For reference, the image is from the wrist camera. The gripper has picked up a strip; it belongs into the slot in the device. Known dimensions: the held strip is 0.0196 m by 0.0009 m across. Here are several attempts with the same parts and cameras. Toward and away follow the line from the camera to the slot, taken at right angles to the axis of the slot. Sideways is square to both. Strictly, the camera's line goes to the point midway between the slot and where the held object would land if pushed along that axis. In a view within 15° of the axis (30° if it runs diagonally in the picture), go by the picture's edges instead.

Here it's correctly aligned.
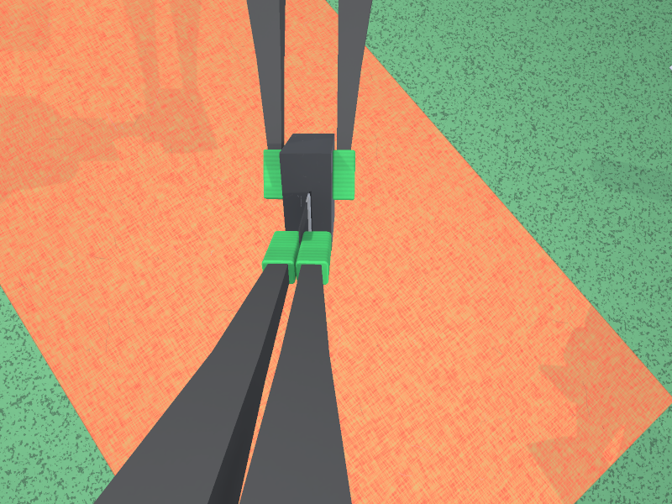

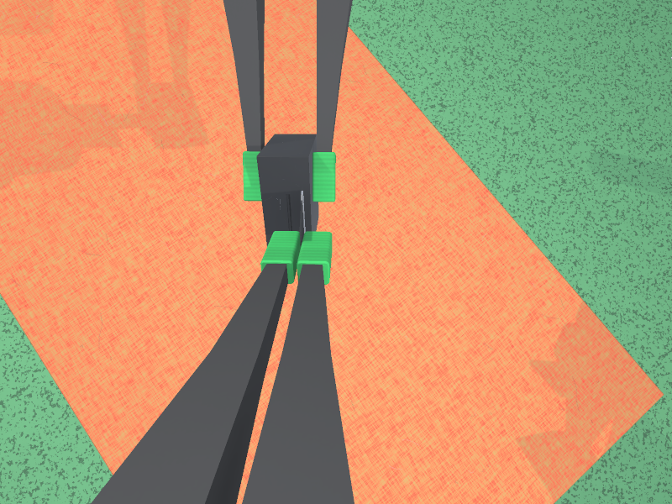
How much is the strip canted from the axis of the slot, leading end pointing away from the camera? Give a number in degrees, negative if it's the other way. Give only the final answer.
0.0
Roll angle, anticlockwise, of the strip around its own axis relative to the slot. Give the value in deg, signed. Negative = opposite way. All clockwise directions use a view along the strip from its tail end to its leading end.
0.0
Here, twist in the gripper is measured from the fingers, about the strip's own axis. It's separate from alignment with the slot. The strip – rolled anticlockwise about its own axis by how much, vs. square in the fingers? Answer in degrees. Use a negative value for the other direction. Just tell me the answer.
-0.1
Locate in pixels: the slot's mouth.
[289, 215]
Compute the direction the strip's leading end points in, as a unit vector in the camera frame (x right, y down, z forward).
[-0.06, -0.54, 0.84]

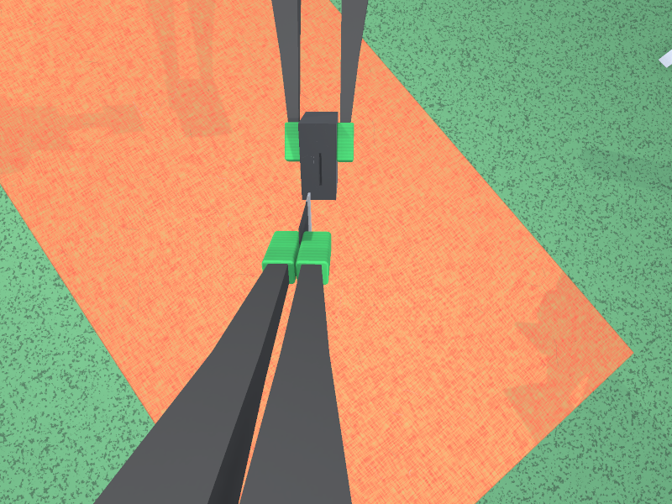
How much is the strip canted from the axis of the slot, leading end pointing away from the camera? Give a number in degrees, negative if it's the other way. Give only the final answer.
0.0
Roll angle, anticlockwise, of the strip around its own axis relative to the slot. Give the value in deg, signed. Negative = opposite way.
0.0
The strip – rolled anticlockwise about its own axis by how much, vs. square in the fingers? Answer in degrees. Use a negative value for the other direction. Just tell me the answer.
0.0
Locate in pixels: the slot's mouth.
[320, 169]
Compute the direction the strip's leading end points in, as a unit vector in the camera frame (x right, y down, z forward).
[0.03, -0.51, 0.86]

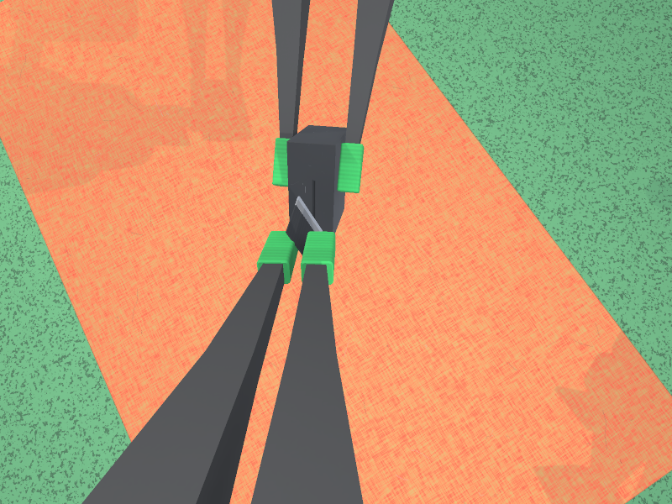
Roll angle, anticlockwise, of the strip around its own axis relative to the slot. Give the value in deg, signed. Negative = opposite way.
32.7
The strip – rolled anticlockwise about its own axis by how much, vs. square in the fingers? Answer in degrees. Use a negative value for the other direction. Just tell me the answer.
30.7
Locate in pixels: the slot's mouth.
[313, 201]
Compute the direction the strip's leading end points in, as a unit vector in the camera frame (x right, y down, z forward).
[0.03, -0.49, 0.87]

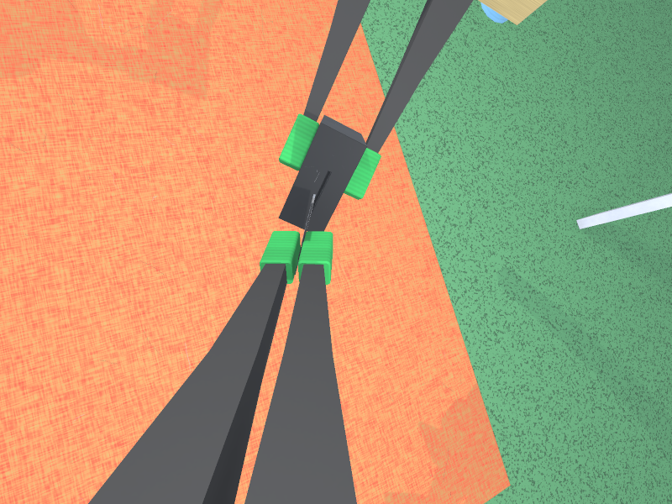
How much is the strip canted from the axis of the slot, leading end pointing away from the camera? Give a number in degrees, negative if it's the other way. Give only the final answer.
-4.3
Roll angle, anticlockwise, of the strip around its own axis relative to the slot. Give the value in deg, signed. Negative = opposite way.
10.9
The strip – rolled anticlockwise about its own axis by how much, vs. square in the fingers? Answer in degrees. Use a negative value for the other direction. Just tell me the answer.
-15.0
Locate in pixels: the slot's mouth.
[320, 192]
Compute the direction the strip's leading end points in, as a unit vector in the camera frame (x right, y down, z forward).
[0.03, -0.49, 0.87]
